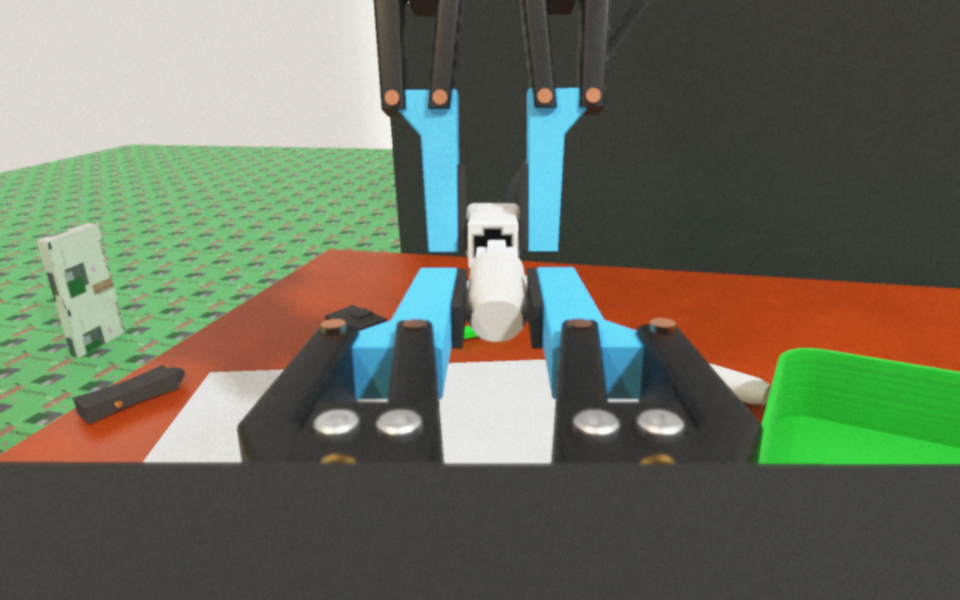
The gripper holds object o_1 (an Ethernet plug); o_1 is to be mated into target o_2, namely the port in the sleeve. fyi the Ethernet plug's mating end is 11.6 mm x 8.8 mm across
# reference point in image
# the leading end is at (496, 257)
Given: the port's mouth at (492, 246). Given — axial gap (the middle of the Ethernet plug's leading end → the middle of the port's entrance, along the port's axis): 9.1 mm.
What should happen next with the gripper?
Move the Ethernet plug 1.2 mm to the left and 1.3 mm toward the top of the picture. Then push it straight in.
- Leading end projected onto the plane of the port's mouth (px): (496, 250)
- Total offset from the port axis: 1.8 mm
